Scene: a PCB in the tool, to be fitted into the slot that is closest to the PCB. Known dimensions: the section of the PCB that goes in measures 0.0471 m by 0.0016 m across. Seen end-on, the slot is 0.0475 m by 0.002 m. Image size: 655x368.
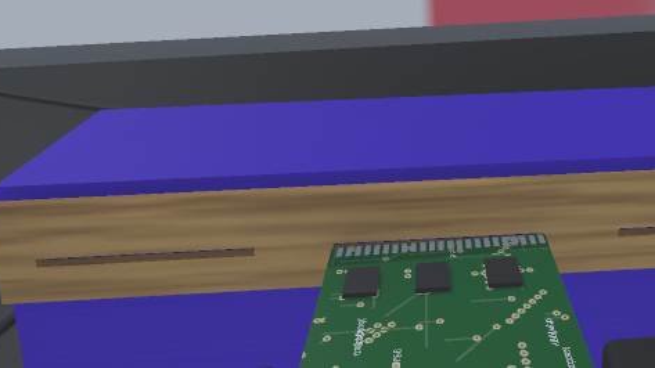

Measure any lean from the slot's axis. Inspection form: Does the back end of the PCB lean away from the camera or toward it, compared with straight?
The back end leans 3° toward the camera.
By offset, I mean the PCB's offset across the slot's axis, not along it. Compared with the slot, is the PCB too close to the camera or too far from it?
Too close
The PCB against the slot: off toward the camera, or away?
toward the camera
